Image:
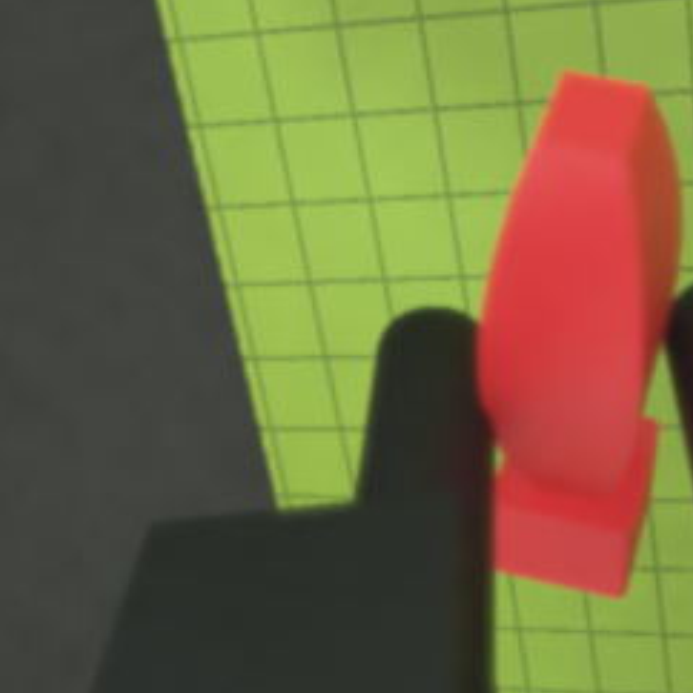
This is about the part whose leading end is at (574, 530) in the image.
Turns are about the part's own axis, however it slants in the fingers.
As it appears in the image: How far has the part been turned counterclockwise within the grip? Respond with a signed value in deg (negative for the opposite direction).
-19
